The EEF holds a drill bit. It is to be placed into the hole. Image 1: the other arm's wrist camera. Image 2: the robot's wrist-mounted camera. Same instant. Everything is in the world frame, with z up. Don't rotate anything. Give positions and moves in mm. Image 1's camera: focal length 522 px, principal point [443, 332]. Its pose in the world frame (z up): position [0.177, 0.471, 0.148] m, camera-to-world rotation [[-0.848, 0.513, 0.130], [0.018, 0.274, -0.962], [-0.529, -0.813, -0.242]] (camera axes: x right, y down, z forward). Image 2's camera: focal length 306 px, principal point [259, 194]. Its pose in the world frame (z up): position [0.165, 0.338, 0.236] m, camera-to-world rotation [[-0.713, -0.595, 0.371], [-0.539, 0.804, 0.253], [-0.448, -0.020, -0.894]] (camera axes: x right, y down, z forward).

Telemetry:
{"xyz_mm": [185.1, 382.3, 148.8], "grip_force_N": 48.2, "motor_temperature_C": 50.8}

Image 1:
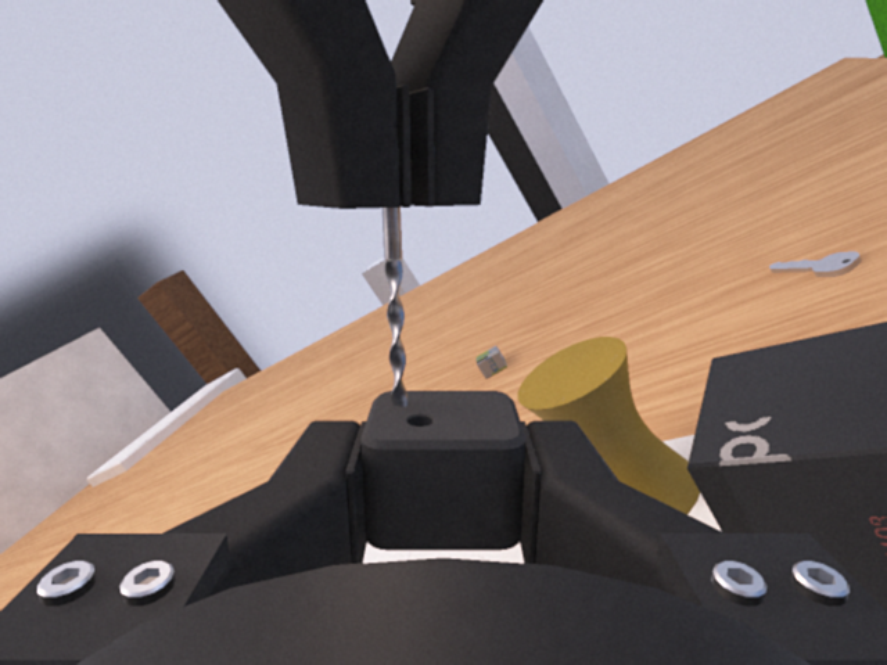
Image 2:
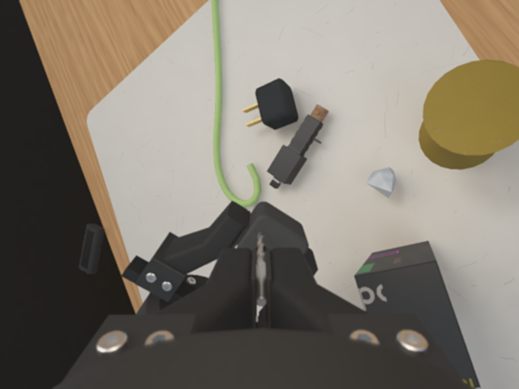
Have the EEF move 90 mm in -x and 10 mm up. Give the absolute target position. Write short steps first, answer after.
Now at [185.1, 382.3, 148.8]
Move by [-90.0, 0.0, 10.0]
x: 185.1 - 90.0 = 95.1
y: 382.3 + 0.0 = 382.3
z: 148.8 + 10.0 = 158.8
Answer: [95.1, 382.3, 158.8]
